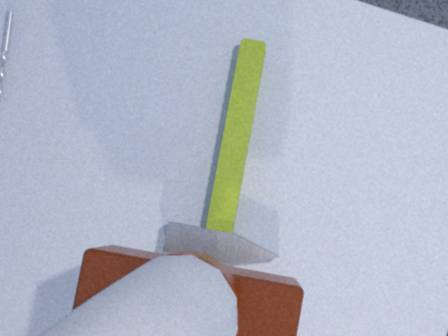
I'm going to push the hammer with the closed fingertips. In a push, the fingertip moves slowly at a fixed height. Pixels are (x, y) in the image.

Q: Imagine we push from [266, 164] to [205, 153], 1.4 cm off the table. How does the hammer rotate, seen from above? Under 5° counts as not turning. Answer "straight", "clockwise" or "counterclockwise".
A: counterclockwise
